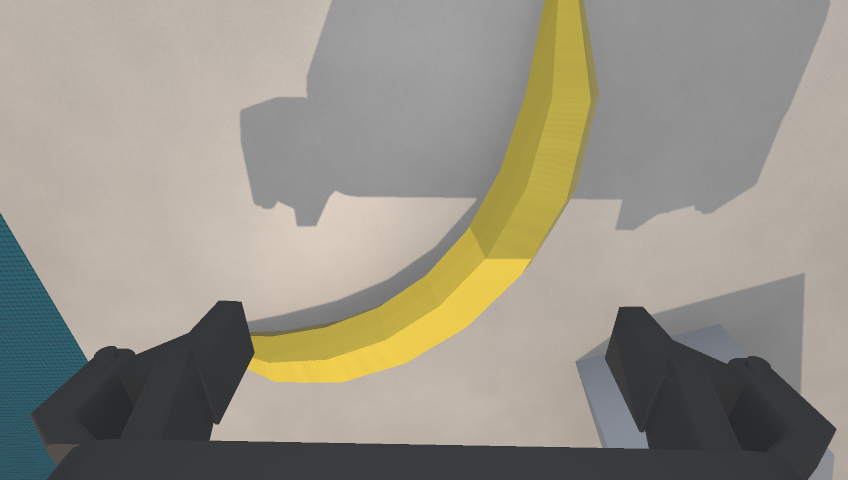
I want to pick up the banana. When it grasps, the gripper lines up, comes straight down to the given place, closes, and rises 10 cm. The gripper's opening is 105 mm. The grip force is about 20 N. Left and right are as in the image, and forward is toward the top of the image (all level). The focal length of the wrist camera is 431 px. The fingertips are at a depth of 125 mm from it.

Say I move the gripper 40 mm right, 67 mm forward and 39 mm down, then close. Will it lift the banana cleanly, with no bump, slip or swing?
Yes.

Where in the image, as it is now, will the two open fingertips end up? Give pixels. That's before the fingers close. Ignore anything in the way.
(388, 63) and (753, 65)

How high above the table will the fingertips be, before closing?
5 mm
